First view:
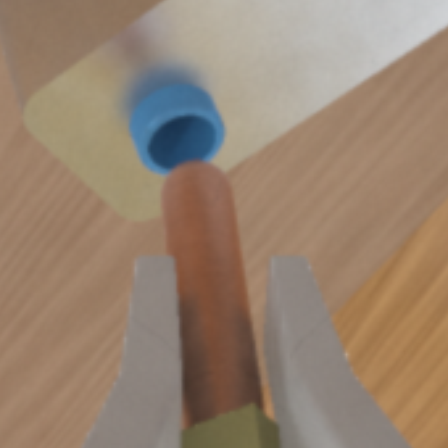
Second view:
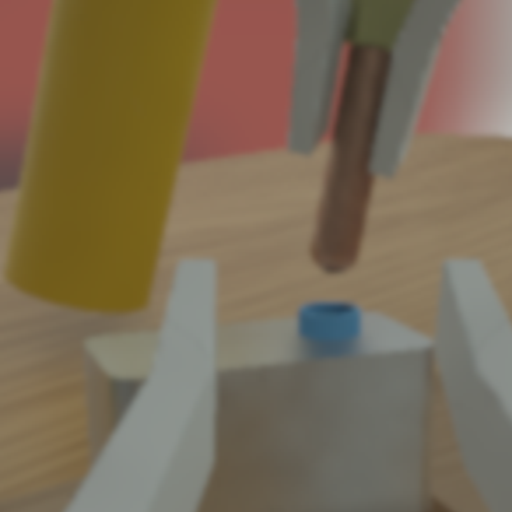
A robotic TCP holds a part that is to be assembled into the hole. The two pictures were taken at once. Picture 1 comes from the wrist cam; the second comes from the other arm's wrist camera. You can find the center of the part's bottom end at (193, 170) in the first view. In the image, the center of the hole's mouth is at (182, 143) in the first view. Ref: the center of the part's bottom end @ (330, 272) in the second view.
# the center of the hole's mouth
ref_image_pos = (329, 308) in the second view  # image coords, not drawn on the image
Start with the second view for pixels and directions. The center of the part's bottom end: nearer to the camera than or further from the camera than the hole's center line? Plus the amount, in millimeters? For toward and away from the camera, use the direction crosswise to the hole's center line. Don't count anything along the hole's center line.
Nearer, 1.9 mm
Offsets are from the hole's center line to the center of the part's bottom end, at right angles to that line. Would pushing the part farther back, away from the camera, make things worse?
No
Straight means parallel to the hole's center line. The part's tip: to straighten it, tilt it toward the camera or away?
Away, by 2.4°.
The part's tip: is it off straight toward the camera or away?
Toward, by 2.4°.
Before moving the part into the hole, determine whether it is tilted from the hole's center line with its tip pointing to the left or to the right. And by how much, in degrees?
Left, 11.1°
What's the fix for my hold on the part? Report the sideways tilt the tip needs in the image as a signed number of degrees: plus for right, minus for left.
11.1°
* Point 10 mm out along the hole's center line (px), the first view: (201, 188)
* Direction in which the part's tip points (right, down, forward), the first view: [-0.06, -0.82, 0.57]
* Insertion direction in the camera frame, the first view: [-0.24, -0.75, 0.62]
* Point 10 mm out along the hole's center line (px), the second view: (329, 261)
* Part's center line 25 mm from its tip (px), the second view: (354, 152)
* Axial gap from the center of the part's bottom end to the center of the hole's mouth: 7.9 mm
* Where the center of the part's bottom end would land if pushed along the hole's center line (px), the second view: (330, 310)
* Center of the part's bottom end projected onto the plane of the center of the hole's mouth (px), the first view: (178, 134)
